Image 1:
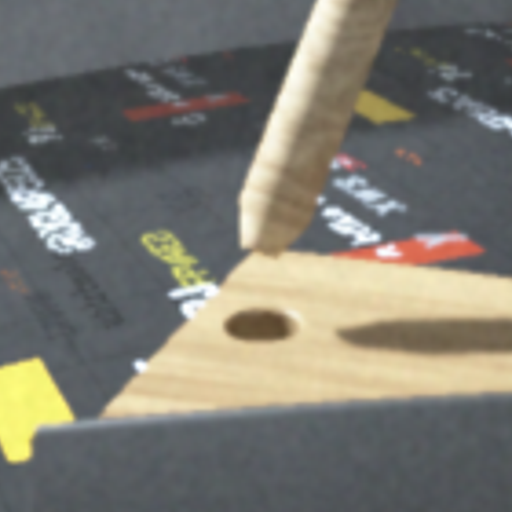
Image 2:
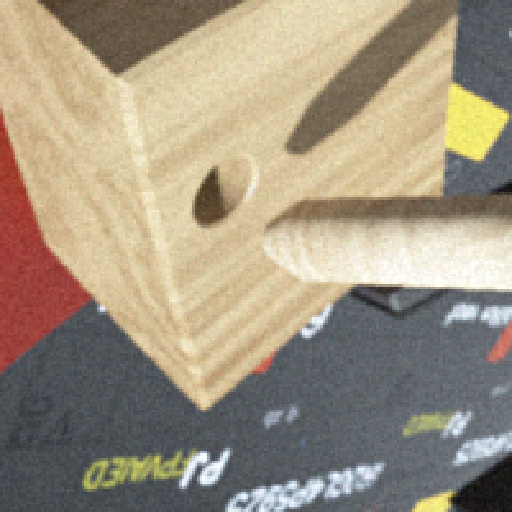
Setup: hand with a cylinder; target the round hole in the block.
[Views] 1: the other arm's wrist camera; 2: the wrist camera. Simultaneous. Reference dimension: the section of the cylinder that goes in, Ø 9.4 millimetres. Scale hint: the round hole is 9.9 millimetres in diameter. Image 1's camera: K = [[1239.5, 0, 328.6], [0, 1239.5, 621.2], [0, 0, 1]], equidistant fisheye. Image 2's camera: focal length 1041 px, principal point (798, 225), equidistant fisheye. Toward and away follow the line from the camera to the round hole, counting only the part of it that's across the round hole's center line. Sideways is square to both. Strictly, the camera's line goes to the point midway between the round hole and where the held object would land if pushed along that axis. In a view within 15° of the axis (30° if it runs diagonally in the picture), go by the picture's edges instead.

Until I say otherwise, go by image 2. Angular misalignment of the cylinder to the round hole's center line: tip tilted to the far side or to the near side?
Far side
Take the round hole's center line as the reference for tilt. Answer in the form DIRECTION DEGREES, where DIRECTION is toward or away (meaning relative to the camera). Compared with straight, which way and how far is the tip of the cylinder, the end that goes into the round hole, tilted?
away 24
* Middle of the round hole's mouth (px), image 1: (263, 324)
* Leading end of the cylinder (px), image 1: (259, 252)
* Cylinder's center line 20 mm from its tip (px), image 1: (314, 110)
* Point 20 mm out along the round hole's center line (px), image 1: (257, 182)
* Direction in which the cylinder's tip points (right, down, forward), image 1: [-0.35, 0.91, 0.20]
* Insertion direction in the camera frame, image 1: [0.02, 0.77, 0.64]
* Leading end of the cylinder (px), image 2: (277, 238)
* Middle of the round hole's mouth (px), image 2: (225, 191)
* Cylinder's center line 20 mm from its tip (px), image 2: (399, 240)
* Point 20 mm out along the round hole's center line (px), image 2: (332, 284)
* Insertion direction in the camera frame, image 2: [-0.83, -0.54, 0.15]
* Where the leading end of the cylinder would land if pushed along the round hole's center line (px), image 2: (225, 192)
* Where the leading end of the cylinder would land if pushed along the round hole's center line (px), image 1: (262, 324)
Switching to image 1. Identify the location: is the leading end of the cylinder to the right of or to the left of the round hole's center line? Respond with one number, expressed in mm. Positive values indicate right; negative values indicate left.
-0.1
